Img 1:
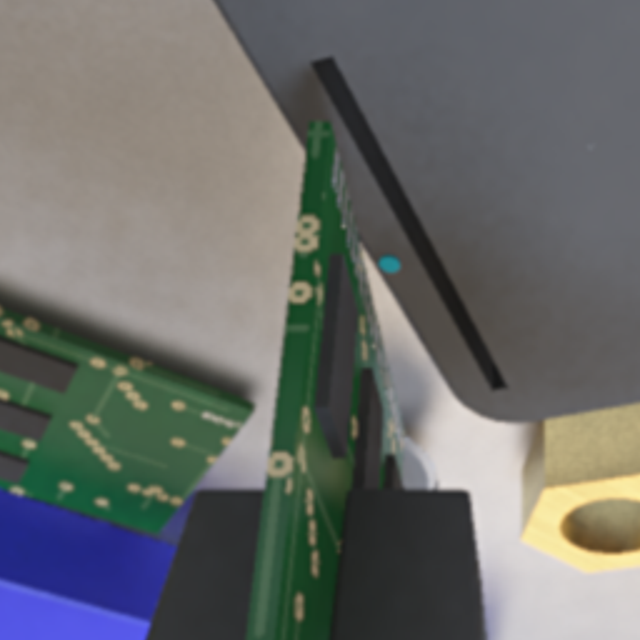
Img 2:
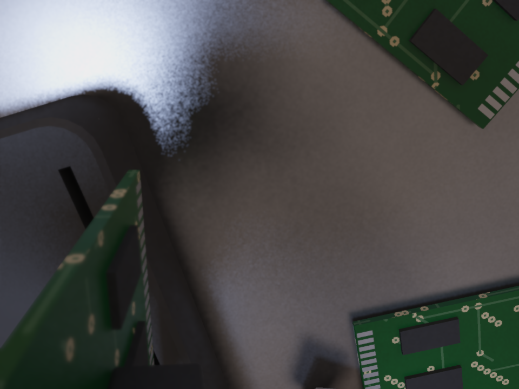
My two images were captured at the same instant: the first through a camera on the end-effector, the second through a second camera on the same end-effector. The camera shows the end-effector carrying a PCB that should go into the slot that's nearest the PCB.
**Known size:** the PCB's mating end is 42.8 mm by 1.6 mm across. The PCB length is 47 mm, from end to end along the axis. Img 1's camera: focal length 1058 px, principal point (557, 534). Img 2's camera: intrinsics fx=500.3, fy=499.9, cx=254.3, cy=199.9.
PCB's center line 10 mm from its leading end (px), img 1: (359, 394)
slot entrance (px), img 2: (117, 285)
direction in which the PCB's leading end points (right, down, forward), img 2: [-0.05, -0.32, 0.95]
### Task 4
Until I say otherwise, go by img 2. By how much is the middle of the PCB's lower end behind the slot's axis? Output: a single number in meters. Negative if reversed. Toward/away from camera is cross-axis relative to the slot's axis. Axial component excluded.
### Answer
-0.0021
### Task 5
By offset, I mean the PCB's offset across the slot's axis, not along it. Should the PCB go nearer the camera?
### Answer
No
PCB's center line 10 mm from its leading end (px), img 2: (133, 338)
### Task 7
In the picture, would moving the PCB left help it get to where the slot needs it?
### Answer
Yes
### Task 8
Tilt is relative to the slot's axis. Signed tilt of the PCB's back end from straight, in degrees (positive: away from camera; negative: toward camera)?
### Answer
-3°
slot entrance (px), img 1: (426, 253)
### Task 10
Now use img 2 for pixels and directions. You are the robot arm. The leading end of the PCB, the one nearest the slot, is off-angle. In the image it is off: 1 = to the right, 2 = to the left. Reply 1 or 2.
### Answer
1
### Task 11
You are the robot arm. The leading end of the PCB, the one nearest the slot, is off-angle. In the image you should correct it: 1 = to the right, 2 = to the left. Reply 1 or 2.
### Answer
2
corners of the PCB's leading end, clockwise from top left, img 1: (310, 121), (331, 121), (404, 429), (389, 429)
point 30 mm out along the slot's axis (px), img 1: (404, 524)
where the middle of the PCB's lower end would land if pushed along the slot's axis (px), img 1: (372, 257)
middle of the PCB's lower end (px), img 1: (366, 305)
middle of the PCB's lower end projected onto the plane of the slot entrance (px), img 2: (149, 281)
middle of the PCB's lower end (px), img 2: (144, 301)
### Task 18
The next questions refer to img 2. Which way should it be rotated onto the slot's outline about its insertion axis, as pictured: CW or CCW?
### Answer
CCW
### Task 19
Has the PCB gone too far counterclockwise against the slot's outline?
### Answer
No
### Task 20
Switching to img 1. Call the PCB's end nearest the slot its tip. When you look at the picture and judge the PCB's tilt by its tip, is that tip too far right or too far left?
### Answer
The tip is too far left.
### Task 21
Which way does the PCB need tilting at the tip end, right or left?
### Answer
Right
